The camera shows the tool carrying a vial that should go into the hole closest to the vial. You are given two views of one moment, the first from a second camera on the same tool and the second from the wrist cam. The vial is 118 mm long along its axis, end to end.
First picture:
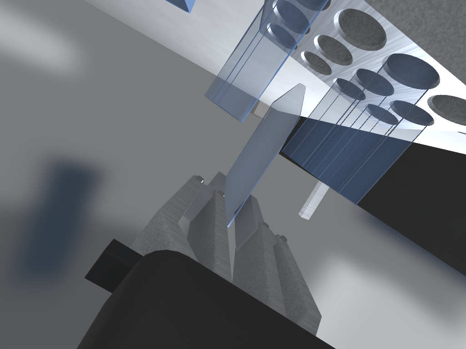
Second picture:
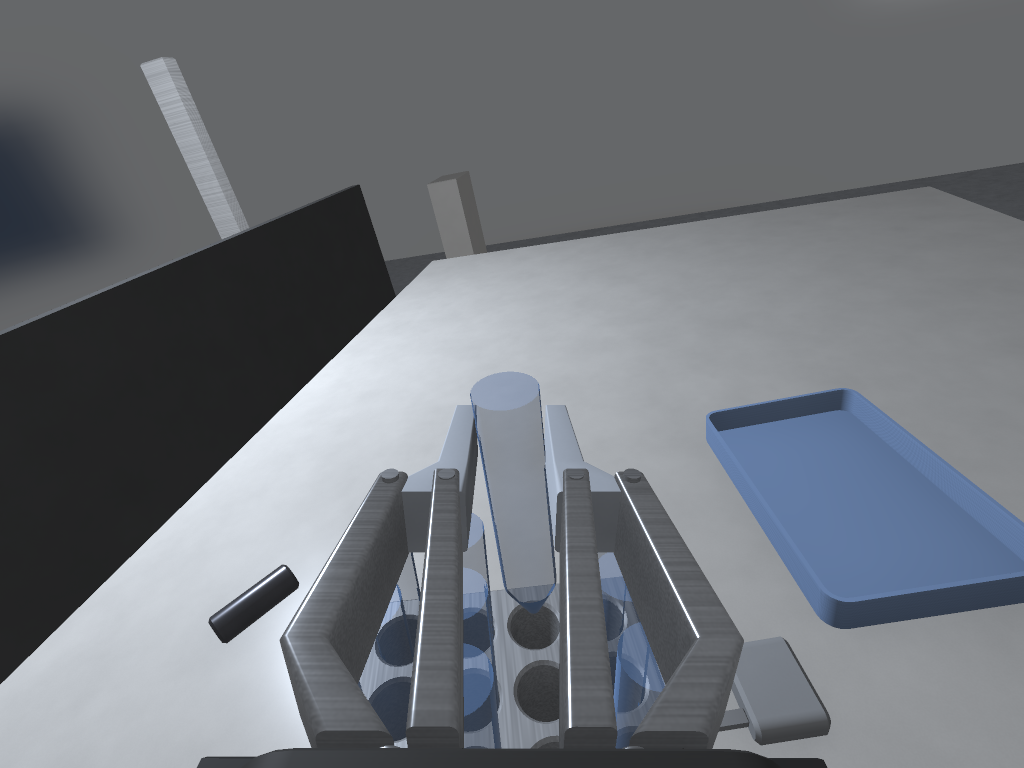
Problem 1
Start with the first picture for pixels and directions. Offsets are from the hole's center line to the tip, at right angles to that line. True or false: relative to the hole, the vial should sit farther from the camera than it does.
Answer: True
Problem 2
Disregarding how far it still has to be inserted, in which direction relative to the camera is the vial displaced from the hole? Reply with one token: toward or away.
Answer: toward
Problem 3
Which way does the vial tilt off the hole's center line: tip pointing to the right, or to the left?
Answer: left
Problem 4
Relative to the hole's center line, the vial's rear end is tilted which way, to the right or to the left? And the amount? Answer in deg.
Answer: 4° right
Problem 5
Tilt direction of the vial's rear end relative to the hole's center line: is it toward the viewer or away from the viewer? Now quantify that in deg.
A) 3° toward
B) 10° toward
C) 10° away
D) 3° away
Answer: A
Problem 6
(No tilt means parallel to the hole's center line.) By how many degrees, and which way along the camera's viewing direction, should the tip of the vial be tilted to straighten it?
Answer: 3° toward the camera
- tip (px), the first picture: (302, 85)
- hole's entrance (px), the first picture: (316, 63)
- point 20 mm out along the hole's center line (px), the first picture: (298, 87)
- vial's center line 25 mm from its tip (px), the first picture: (282, 115)
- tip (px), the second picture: (533, 607)
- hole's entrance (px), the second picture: (534, 624)
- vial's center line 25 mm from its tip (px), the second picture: (528, 571)
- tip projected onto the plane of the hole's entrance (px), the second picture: (534, 634)
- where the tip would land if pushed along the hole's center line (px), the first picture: (319, 62)
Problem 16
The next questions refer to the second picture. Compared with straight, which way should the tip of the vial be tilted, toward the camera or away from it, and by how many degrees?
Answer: Toward the camera, 4°
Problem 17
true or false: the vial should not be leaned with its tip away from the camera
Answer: true
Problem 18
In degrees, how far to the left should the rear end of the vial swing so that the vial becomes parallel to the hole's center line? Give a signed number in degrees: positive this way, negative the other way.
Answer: -3
